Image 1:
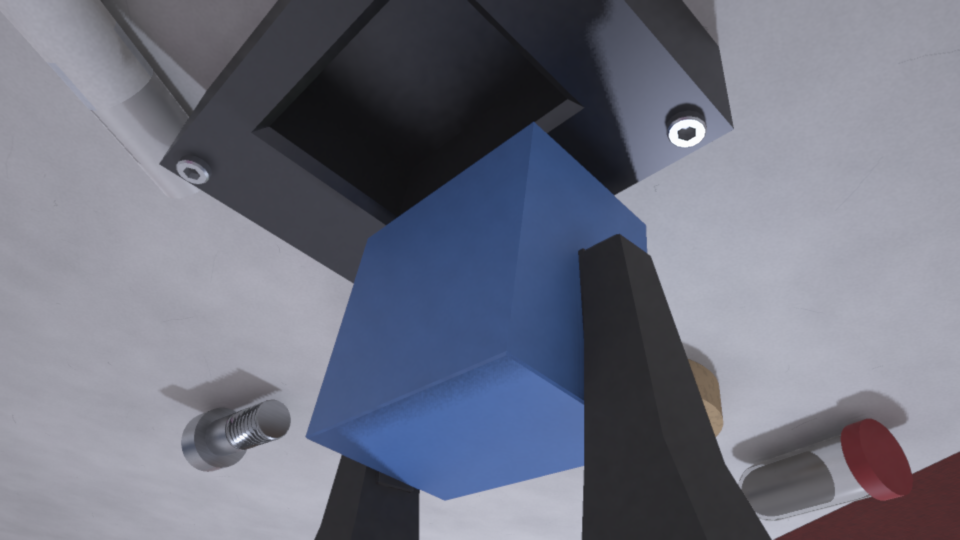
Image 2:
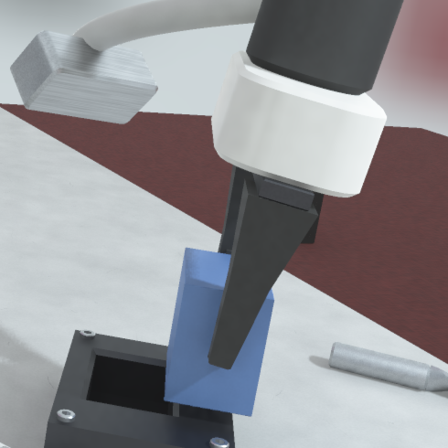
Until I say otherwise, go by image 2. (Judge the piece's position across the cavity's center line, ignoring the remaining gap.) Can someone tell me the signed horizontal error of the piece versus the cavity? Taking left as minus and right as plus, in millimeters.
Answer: +27.0 mm

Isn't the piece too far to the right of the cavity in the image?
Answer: Yes

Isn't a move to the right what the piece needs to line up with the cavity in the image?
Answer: No

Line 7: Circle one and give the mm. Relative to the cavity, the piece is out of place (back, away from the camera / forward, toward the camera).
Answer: Forward, toward the camera, 1.5 mm

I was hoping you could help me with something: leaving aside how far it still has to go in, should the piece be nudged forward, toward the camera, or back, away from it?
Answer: back

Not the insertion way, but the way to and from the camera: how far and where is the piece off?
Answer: 1.5 mm too close to the camera
